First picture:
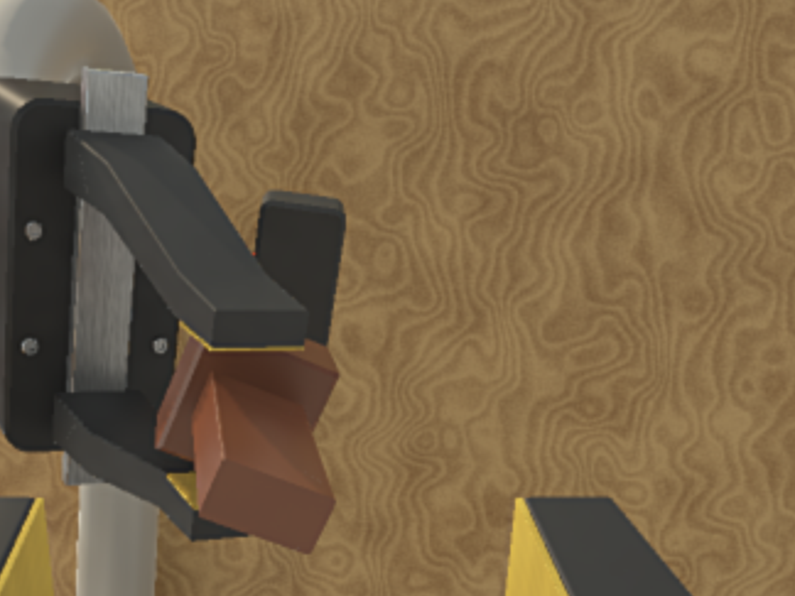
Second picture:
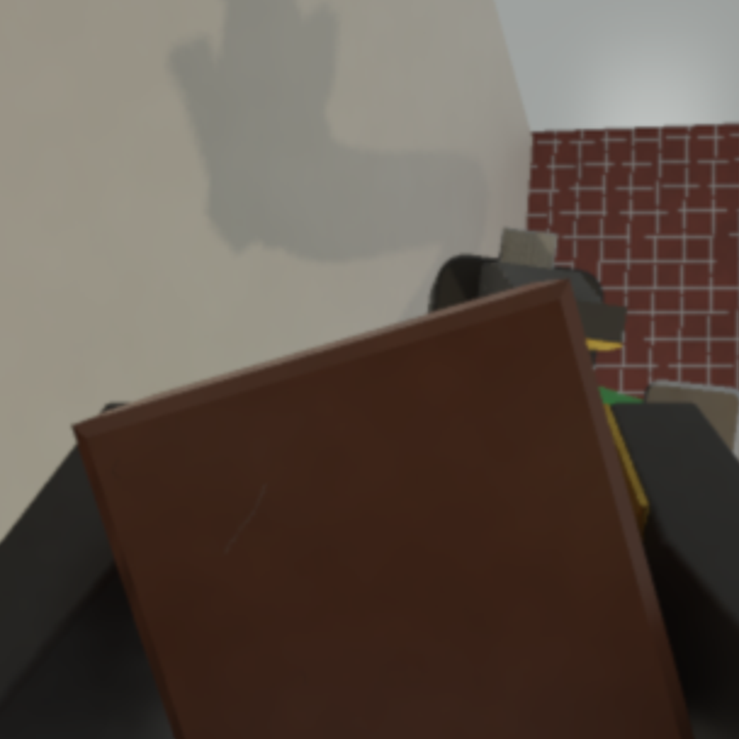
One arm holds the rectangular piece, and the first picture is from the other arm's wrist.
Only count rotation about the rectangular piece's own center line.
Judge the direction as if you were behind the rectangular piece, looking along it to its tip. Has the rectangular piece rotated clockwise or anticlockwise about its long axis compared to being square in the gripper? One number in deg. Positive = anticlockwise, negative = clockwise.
16.3
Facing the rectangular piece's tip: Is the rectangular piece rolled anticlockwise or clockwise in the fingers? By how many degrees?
16.3 degrees clockwise
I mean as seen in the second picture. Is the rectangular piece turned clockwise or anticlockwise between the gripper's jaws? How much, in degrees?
16.3 degrees anticlockwise
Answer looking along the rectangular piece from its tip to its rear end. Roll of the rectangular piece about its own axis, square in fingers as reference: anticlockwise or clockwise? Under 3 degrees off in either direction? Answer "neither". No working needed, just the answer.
clockwise
